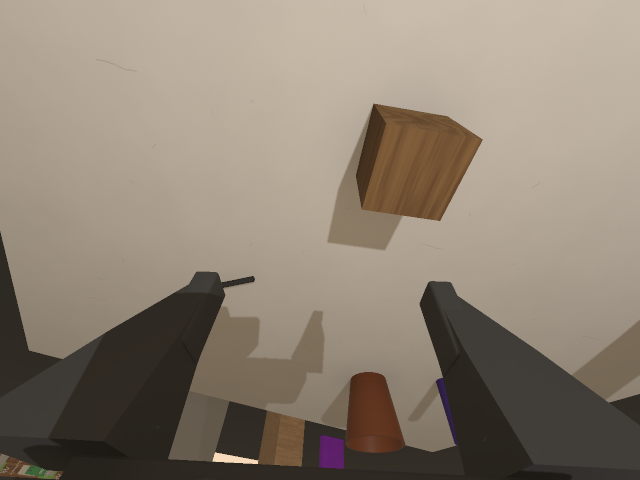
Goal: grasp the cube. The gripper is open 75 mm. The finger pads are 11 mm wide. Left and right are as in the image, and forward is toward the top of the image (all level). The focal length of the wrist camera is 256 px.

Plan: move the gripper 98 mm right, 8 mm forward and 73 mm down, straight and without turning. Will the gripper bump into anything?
Yes

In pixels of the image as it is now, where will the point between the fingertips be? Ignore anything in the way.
[497, 186]
